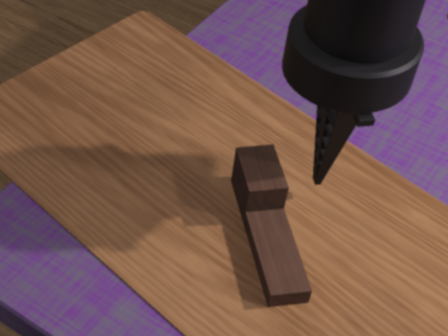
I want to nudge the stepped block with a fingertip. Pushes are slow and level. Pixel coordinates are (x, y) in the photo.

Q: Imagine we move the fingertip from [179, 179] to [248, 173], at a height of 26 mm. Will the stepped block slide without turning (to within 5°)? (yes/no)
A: no
